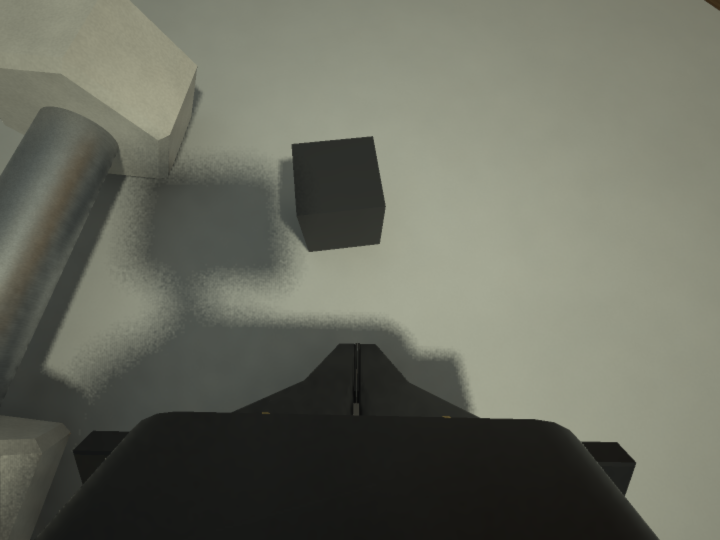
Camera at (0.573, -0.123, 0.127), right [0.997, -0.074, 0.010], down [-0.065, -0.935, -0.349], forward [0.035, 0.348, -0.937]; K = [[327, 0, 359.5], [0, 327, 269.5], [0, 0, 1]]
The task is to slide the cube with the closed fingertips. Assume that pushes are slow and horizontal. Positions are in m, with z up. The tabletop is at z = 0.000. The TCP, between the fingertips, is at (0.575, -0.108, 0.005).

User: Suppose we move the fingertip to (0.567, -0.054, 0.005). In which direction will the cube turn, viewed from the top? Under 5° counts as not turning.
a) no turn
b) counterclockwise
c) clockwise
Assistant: c
